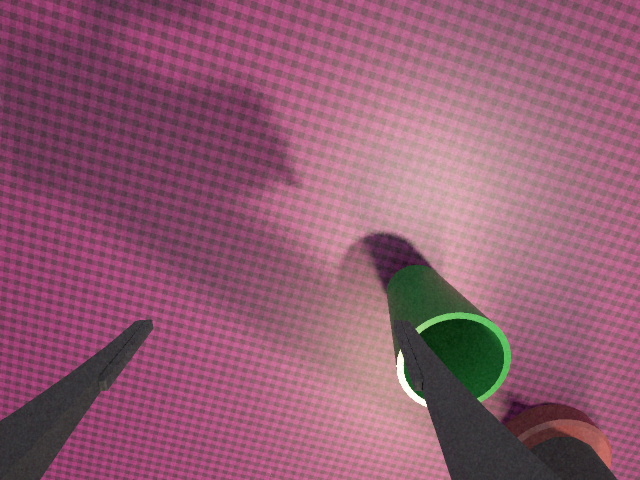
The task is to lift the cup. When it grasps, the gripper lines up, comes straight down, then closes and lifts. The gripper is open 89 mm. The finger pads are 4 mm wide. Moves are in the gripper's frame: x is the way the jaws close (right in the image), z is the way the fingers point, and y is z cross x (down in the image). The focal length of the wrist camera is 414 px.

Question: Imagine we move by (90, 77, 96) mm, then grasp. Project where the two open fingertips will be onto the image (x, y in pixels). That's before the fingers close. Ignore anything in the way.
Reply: (362, 356) and (498, 356)

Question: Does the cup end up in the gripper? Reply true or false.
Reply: false
